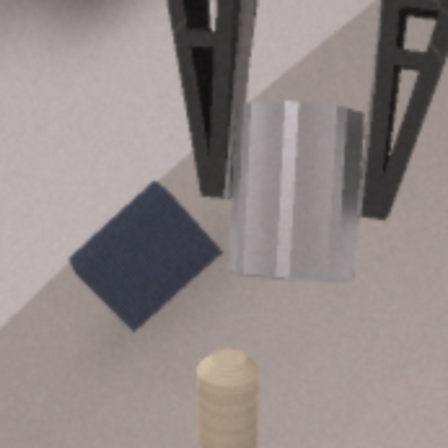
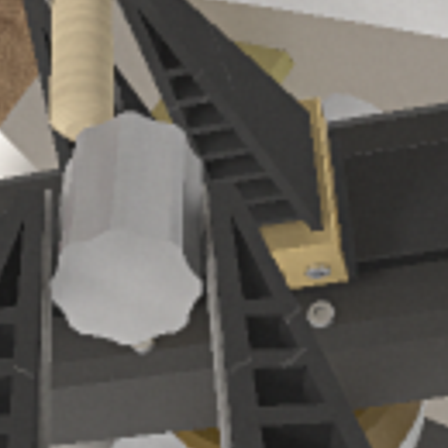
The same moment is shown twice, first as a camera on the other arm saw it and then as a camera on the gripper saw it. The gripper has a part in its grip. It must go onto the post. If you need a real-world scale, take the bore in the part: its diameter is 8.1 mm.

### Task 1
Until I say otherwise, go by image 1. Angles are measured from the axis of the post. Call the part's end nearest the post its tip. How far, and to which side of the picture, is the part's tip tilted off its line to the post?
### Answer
2° to the left
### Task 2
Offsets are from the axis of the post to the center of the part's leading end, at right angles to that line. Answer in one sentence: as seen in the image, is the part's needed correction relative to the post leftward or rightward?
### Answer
Its needed correction is leftward.
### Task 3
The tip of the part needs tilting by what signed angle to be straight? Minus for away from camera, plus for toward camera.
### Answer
-22°
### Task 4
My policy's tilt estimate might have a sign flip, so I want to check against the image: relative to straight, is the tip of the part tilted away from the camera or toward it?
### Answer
The tip is tilted toward the camera.
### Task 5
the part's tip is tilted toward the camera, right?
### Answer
yes
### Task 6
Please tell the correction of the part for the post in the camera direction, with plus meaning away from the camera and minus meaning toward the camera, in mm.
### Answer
-4.5 mm
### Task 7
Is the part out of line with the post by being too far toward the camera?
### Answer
No
